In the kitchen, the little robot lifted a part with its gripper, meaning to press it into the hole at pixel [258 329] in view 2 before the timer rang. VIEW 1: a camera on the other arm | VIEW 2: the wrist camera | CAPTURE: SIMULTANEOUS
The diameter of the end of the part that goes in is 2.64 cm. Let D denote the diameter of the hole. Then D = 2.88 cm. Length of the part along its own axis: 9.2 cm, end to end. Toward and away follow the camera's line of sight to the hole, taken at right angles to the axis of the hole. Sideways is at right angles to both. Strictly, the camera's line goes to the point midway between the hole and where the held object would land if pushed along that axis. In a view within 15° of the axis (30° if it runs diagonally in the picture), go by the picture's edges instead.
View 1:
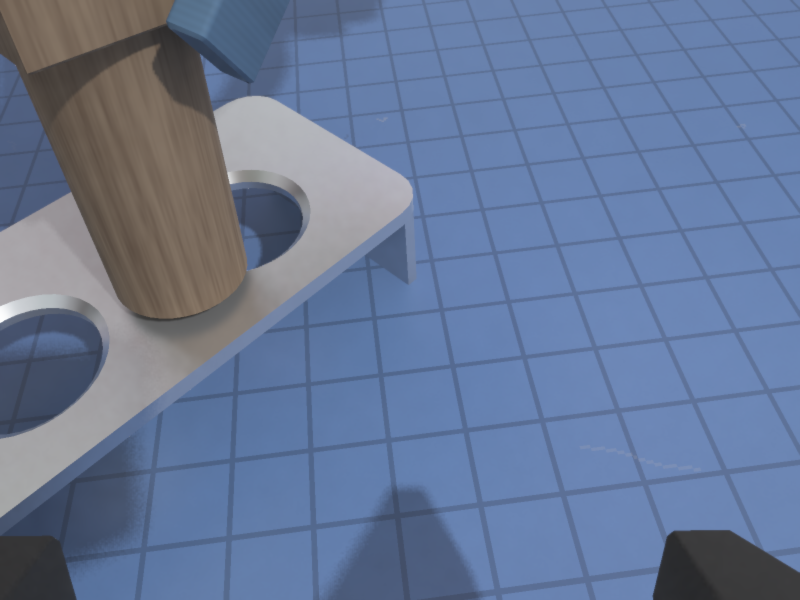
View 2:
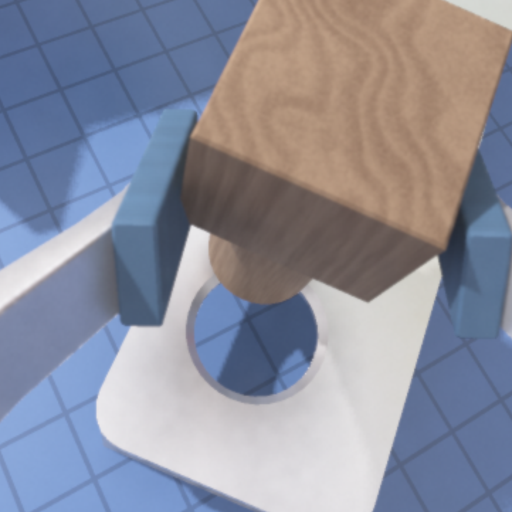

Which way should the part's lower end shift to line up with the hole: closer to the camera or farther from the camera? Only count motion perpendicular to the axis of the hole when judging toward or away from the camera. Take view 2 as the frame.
closer

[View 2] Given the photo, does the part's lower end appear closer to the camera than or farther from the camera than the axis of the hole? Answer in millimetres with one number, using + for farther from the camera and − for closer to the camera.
+17.4

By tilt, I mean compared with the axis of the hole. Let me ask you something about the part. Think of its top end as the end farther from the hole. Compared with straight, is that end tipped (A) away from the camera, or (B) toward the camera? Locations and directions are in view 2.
B
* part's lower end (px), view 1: (181, 270)
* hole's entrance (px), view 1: (236, 218)
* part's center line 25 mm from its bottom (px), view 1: (147, 167)
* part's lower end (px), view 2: (263, 248)
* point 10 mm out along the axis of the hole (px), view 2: (264, 318)
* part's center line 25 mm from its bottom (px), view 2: (281, 219)
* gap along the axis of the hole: 2.2 mm
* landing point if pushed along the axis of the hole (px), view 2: (262, 251)
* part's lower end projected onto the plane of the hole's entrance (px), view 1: (184, 277)
